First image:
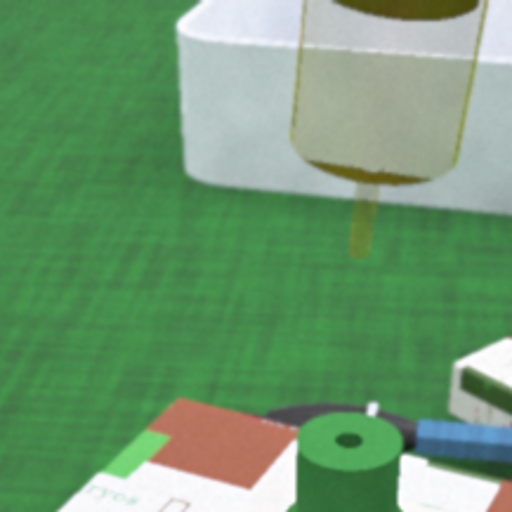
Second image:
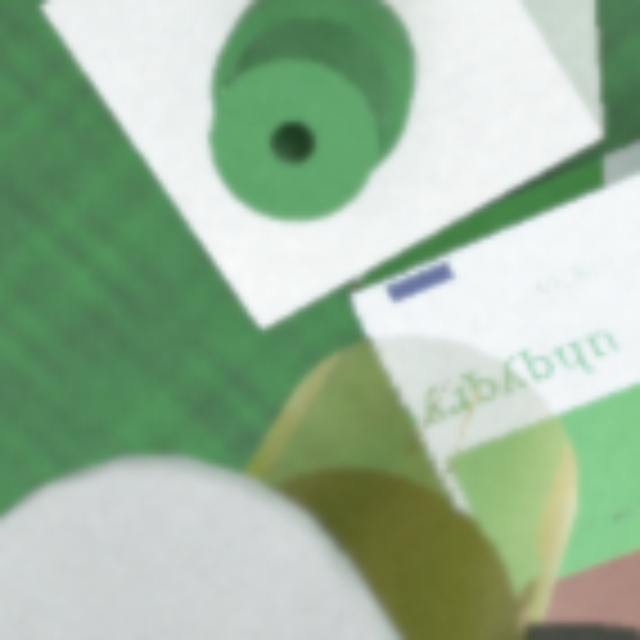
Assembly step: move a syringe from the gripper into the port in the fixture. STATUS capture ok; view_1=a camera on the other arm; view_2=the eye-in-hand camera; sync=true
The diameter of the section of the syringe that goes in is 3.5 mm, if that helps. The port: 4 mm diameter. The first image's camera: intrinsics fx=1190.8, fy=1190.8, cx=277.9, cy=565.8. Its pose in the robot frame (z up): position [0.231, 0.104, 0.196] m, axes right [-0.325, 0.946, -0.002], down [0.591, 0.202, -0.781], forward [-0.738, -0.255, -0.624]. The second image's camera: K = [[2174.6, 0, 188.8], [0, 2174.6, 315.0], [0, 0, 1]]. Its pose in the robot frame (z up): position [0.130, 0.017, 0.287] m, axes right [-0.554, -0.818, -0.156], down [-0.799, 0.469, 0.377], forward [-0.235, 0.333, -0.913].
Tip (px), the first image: (358, 254)
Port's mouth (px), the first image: (349, 440)
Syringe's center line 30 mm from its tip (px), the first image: (388, 45)
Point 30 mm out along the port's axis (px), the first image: (357, 238)
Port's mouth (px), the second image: (292, 142)
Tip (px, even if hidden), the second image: (462, 387)
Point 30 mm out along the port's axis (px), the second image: (248, 263)
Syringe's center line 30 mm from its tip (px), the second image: (386, 558)
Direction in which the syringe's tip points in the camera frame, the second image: [0.29, -0.37, 0.88]
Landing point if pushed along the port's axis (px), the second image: (470, 304)
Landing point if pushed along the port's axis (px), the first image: (353, 365)
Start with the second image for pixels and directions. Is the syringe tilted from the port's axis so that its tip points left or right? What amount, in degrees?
Right, 8°
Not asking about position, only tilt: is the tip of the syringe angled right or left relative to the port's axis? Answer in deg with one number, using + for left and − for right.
-8
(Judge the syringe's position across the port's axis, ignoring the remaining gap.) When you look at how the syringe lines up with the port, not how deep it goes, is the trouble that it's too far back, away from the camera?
Yes
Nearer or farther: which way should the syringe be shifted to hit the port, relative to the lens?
Nearer
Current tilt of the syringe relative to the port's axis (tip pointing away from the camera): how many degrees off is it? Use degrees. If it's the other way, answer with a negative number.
-2
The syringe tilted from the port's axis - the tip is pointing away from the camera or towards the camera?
Towards
